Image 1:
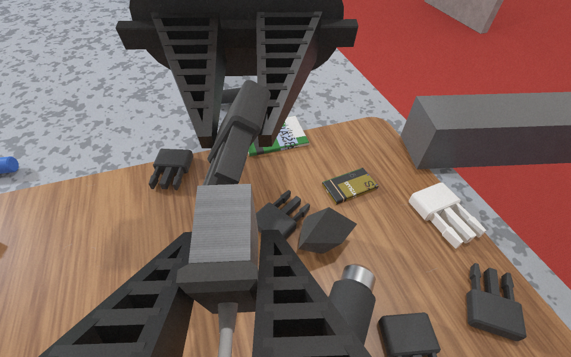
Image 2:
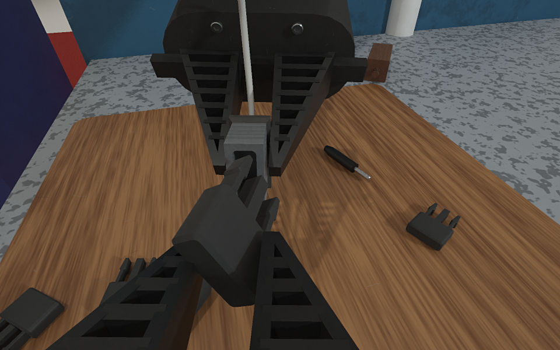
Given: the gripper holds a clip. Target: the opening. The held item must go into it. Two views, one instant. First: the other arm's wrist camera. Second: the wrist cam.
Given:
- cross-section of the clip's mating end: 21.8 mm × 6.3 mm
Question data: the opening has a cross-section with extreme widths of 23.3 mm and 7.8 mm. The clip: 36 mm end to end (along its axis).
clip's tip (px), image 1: (215, 194)
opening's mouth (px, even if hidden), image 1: (232, 210)
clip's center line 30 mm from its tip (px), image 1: (240, 120)
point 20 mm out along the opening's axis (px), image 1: (234, 151)
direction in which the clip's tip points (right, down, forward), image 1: [-0.14, 0.78, -0.60]
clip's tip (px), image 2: (257, 181)
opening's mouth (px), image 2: (245, 181)
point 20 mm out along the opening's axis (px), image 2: (237, 219)
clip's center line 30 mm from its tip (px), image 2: (224, 256)
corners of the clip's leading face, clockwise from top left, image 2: (233, 160), (249, 154), (280, 201), (264, 205)
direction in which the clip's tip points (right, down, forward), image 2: [0.20, -0.58, 0.79]
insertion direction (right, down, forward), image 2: [0.01, -0.51, 0.86]
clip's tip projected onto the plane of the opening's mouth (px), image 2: (258, 175)
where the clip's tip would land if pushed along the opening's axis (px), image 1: (214, 207)

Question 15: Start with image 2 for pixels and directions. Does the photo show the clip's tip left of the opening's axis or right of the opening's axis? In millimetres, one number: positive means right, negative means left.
4

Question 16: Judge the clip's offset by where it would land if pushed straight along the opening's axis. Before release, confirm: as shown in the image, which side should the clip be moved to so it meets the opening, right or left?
Left

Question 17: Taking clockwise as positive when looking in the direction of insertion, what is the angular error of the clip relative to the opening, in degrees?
-29°

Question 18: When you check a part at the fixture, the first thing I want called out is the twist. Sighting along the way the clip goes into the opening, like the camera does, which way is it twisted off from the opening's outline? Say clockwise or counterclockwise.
counterclockwise

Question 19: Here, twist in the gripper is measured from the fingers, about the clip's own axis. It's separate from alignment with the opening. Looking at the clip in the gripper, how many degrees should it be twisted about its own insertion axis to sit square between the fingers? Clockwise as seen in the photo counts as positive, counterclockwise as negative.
29°

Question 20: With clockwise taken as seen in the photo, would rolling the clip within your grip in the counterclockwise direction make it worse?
Yes

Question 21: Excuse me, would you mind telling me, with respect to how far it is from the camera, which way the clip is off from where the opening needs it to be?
Too near the camera

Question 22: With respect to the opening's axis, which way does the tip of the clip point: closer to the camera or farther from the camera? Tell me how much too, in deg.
closer, 8 degrees

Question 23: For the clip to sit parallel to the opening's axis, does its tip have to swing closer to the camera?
no

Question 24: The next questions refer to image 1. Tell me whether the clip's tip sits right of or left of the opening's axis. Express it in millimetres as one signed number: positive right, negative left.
-5

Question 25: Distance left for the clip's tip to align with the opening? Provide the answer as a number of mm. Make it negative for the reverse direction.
-5

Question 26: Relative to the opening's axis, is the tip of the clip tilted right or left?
left

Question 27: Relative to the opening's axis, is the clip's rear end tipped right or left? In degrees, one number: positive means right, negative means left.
12

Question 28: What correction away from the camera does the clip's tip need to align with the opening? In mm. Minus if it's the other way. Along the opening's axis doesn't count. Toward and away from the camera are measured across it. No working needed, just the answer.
2

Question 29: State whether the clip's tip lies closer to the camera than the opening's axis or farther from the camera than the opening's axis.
closer
